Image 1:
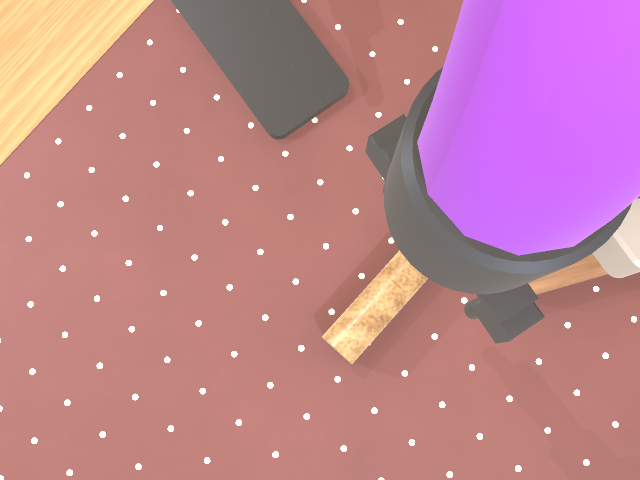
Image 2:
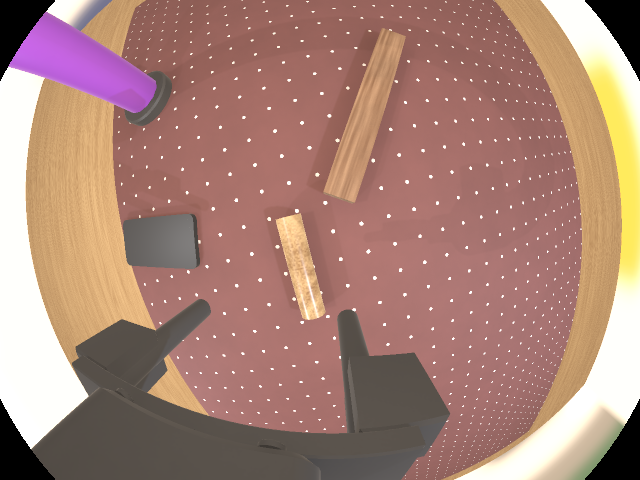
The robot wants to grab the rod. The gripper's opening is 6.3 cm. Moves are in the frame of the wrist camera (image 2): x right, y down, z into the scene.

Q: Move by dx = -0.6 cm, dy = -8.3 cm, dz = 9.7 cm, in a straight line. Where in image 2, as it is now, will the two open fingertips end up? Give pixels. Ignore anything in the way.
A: [254, 188] and [321, 187]

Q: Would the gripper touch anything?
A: No.
